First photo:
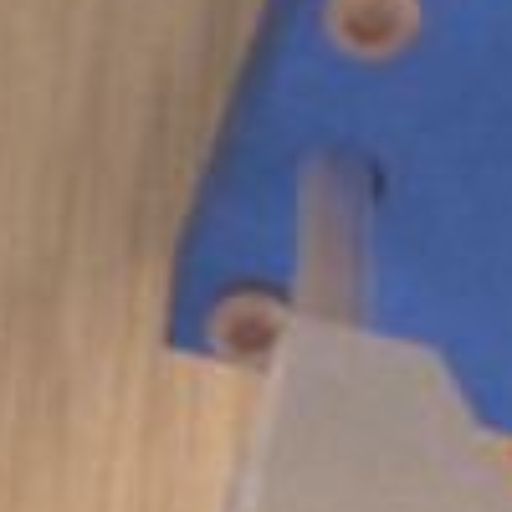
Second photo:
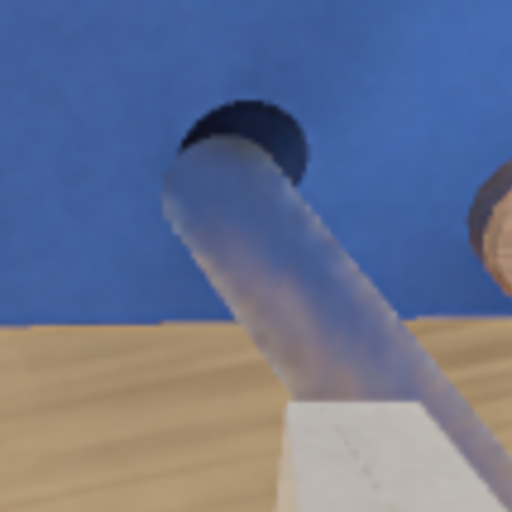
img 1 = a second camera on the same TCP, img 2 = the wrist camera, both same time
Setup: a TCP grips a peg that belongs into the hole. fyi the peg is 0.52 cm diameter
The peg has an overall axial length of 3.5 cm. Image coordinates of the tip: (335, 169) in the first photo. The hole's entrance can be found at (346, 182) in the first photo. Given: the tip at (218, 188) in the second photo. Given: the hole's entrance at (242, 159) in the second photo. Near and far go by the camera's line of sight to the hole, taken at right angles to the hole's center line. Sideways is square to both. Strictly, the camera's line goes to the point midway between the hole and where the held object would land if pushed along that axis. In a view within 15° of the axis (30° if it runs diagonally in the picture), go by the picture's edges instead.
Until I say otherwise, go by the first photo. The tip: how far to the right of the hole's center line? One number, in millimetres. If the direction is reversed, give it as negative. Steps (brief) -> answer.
Tip at (335, 169), hole at (346, 182)
Gap along the axis ≈ 0.3 mm
Pushed straight in, it lands at (335, 166)
Its miss has a component of 10.8 px left
Scale that way ≈ 13.4 px/mm
Offset = 10.8 / 13.4 = 0.8 mm
Final answer: -0.8

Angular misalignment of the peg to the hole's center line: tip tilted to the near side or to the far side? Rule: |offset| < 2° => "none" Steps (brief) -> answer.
If it were straight, the peg would be seen about 38° from end-on
It's seen about 42° from end-on
Its rear end leans 42 - 38 = 4° to the far side, so its tip points to the near side
Final answer: near side

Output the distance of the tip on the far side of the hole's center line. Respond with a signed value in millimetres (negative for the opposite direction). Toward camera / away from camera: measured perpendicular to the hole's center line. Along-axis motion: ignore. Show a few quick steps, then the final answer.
The first photo: tip at (335, 169), hole at (346, 182)
The second photo: tip at (218, 188), hole at (242, 159)
Let g be the gap along the axis, d the offset away from the first photo's camera, and s the offset to the right in the first photo
s ≈ -0.8 mm
In the first photo it looks -0.9 mm out along the axis: 0.62 g + 0.79 d = -0.9
In the second photo it looks -1.6 mm across the axis (right is positive): 0.97 d + 0.26 s = -1.6
Solving: g = 0.4 mm, d = -1.4 mm
Final answer: -1.4

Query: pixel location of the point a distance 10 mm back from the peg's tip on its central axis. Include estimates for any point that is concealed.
(332, 270)

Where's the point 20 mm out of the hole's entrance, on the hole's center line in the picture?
(347, 382)

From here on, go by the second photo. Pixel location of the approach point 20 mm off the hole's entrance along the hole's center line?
(426, 448)

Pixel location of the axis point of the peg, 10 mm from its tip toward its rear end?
(316, 320)

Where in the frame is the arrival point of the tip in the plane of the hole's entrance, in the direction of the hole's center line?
(216, 184)

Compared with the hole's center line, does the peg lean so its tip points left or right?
left

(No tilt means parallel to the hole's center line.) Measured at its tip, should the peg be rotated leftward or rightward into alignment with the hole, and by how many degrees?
Rightward, 4°

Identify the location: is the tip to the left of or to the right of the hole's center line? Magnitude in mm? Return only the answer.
1.5 mm left

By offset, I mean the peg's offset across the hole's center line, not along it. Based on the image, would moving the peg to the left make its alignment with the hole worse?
Yes
